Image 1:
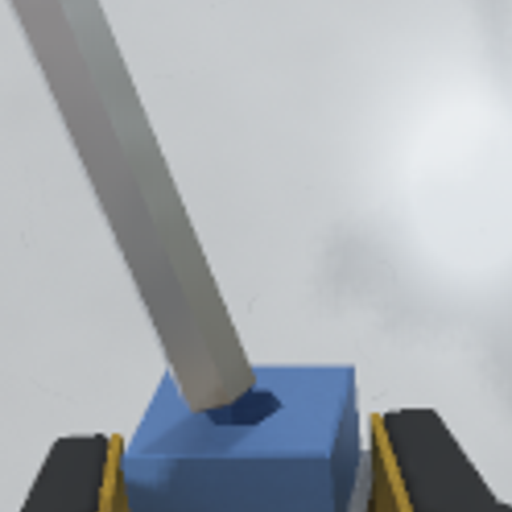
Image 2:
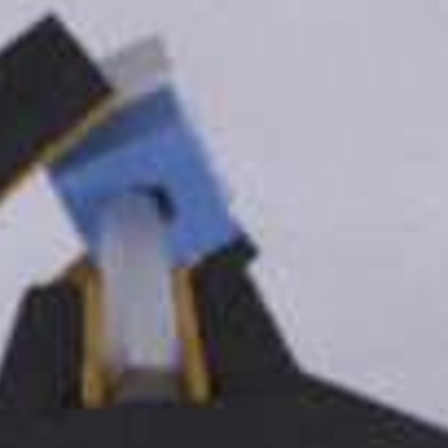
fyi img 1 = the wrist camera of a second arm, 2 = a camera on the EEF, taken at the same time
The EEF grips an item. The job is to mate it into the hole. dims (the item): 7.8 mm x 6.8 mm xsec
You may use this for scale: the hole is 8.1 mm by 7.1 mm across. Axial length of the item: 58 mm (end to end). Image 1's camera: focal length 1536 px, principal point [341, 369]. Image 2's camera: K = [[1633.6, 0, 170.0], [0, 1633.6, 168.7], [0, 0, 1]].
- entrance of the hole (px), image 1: [242, 407]
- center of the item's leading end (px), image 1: [220, 395]
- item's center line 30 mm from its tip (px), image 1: [95, 101]
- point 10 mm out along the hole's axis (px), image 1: [230, 312]
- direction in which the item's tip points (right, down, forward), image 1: [0.33, 0.86, 0.40]
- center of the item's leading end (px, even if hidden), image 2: [131, 216]
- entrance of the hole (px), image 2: [146, 211]
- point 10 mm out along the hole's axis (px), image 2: [157, 252]
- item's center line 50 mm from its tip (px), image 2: [144, 366]
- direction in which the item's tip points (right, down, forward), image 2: [-0.05, -0.26, 0.96]
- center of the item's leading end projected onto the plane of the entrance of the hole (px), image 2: [129, 207]
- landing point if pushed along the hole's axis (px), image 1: [223, 415]
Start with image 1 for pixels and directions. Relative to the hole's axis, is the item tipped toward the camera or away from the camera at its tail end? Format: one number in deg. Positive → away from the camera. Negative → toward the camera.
4
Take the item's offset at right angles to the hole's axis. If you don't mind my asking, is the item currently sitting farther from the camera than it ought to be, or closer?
closer
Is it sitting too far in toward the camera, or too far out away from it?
Too far in toward the camera
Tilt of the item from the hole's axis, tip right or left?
right
